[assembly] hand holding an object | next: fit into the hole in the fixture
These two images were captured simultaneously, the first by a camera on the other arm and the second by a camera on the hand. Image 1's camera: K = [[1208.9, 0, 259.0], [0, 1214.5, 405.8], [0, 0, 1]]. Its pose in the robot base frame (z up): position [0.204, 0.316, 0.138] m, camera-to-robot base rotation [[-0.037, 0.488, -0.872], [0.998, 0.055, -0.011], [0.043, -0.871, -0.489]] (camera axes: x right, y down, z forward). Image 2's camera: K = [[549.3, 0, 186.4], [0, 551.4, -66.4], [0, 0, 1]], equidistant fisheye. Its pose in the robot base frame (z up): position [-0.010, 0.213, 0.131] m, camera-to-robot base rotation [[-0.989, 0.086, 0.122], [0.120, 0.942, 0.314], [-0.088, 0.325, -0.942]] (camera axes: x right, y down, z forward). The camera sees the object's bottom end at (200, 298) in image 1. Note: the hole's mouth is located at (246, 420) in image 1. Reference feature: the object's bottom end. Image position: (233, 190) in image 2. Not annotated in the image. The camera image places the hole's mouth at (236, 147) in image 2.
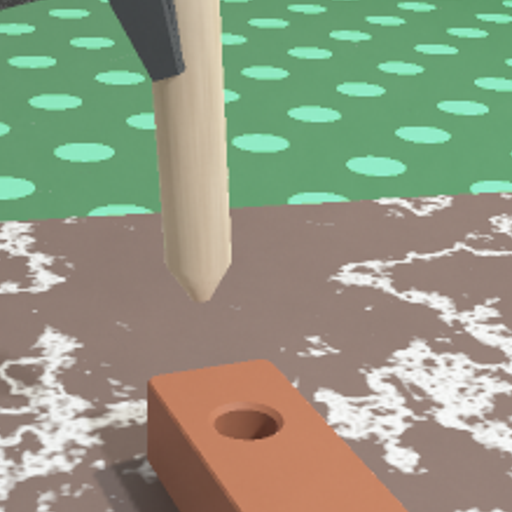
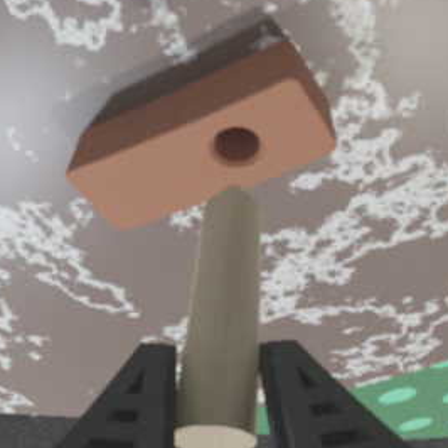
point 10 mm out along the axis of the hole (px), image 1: (248, 375)
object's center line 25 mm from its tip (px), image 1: (192, 168)
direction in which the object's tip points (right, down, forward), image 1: [0.03, 0.87, 0.50]
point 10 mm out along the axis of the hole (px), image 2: (236, 173)
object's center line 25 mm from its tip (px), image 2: (227, 276)
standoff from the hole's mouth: 2.5 cm
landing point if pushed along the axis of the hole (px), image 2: (235, 119)
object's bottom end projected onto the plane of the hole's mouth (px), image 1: (198, 416)
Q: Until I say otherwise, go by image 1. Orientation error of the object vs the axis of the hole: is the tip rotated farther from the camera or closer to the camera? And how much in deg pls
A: 1° farther
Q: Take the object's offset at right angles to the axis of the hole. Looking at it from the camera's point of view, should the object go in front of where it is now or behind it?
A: front
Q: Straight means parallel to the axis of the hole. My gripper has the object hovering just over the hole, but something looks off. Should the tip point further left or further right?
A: Further left.
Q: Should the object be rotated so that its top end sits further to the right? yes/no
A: yes
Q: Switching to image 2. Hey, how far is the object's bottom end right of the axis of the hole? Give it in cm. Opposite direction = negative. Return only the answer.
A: 0.0
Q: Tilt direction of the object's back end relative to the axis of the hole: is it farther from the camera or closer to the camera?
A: closer
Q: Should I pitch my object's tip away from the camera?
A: No.
